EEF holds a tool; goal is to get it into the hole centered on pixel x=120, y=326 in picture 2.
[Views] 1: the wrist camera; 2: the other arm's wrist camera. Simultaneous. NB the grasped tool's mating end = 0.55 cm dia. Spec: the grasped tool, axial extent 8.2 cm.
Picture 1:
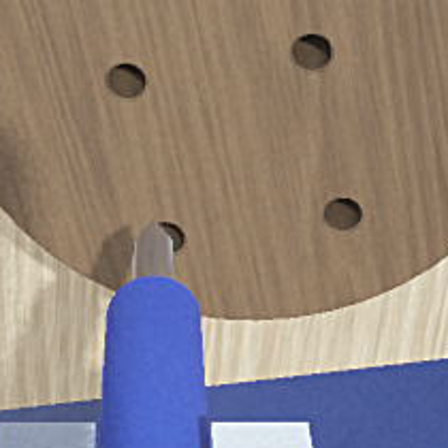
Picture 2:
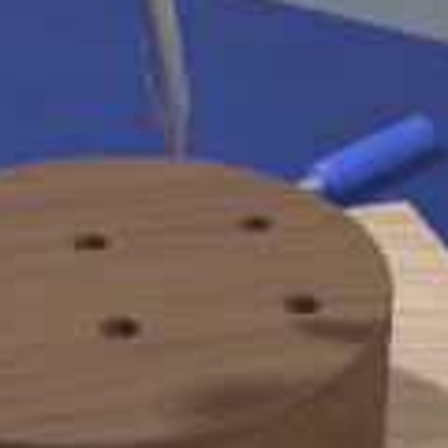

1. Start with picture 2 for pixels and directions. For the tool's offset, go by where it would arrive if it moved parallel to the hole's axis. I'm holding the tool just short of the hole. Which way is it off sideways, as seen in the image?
Right.
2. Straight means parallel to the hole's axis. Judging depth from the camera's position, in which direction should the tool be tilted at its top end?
Toward the camera's position
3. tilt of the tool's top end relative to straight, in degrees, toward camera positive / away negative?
-6°
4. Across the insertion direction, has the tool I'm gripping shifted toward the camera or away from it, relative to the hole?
It has shifted away from the camera.
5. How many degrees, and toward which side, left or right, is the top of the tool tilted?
7 degrees, left
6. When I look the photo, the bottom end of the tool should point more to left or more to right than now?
left
